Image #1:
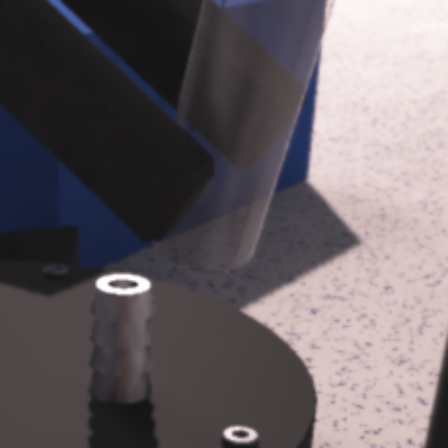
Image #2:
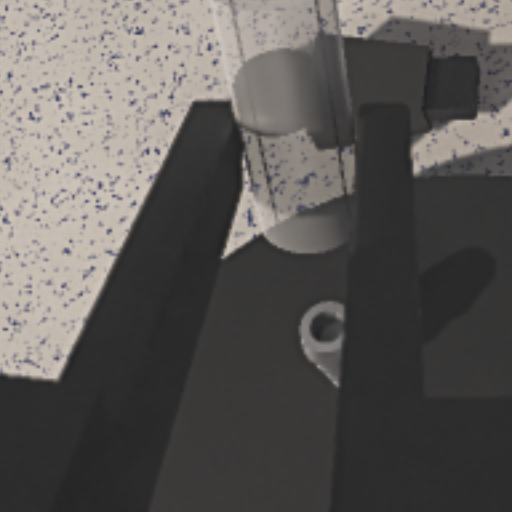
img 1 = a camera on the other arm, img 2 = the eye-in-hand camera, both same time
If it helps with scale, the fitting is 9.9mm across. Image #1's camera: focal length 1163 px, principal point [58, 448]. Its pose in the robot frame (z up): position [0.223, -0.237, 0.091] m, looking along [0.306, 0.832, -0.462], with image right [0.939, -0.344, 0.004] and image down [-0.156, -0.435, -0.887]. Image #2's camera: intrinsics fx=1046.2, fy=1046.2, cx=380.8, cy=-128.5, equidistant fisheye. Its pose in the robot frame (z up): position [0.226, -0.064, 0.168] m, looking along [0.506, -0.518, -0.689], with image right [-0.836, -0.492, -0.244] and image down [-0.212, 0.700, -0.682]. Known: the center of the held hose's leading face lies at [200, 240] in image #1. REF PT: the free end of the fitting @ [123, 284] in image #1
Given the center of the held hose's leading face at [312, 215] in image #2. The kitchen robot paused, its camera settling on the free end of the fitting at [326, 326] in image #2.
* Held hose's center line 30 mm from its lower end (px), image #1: [259, 34]
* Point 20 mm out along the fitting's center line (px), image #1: [127, 147]
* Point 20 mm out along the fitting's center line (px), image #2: [280, 274]
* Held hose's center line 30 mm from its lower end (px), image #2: [281, 44]
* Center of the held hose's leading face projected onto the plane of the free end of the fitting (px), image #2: [331, 242]
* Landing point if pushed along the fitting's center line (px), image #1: [196, 305]

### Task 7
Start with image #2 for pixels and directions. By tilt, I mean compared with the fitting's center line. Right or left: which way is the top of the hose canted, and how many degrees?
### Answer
Right, 8 degrees

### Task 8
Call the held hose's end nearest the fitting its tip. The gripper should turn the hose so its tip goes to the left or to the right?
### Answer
So the tip goes to the right.

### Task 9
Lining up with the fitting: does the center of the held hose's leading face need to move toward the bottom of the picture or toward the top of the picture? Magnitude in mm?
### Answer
Down, 13.2 mm

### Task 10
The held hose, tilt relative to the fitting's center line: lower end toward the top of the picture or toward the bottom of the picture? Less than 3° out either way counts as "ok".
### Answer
Down

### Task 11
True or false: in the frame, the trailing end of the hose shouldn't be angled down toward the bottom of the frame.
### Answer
False

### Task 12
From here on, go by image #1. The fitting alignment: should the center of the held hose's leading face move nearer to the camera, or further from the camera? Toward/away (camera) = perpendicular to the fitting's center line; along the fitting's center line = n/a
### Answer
Further

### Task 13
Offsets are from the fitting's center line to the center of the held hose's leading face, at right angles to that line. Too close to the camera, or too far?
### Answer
Too close.
